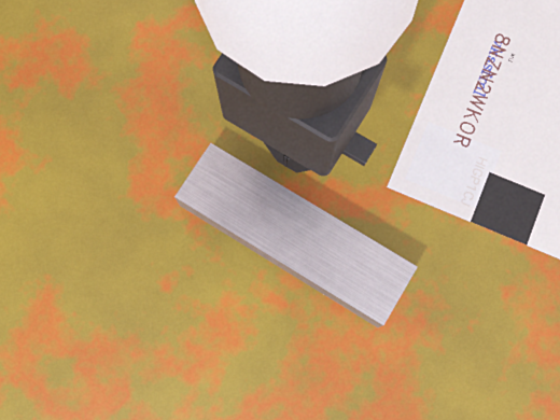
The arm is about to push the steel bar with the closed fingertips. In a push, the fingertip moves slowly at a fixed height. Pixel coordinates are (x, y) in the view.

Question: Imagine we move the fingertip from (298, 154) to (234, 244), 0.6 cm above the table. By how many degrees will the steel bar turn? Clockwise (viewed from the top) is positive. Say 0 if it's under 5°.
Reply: -36
